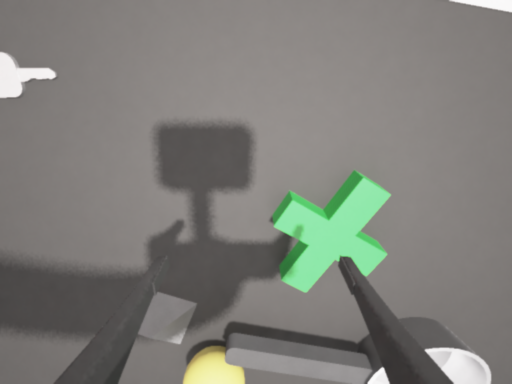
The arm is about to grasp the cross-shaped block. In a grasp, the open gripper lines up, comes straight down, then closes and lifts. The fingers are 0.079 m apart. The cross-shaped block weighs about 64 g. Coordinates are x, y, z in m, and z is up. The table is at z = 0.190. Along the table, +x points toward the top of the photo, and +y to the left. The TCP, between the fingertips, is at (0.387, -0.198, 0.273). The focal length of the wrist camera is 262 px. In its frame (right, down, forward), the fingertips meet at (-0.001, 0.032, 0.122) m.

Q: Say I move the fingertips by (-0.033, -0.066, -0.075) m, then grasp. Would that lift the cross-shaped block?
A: Yes

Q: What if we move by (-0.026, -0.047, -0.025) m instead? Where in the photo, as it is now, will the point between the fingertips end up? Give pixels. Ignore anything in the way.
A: (333, 270)

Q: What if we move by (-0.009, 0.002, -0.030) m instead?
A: (250, 240)

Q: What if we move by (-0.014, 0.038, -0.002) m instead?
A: (175, 281)

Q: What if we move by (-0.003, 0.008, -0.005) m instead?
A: (238, 259)

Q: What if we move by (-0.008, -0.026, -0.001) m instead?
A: (307, 272)

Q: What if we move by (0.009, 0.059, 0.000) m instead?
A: (122, 244)

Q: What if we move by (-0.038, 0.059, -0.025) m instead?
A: (156, 287)

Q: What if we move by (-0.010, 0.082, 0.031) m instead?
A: (30, 335)
